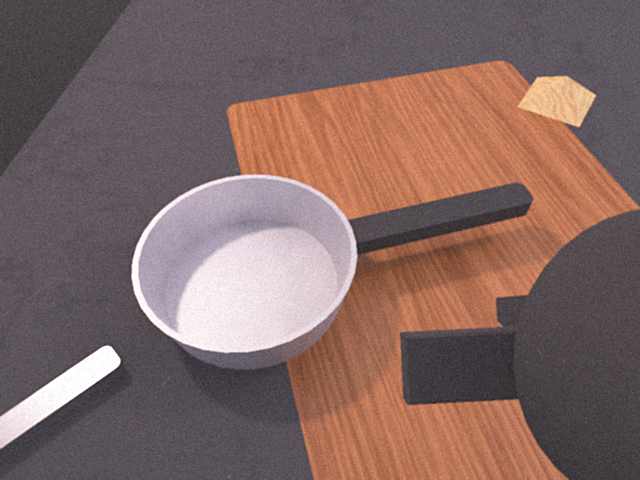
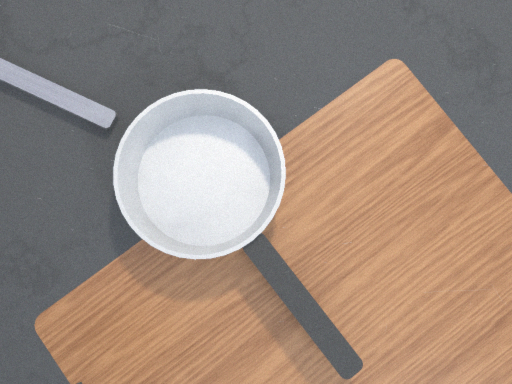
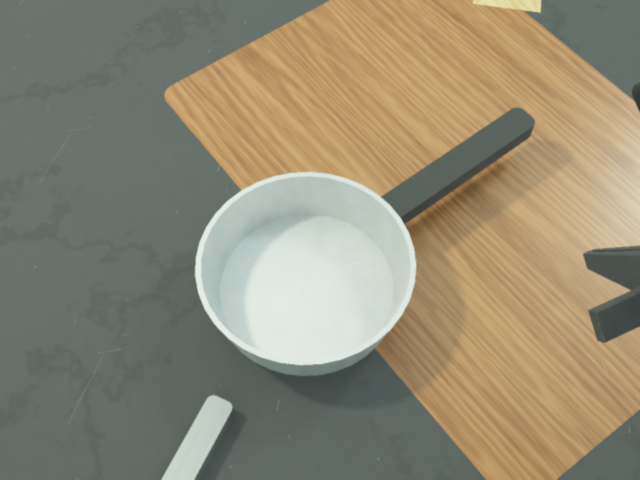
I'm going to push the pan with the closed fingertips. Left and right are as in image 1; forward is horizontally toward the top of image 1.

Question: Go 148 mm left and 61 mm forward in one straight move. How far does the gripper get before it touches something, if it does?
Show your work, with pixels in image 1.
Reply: Path of the gripper's tip: [504, 308] to [142, 194]
Height above the table: 146 mm to 146 mm
Nothing is in the way.
Answer: All the way
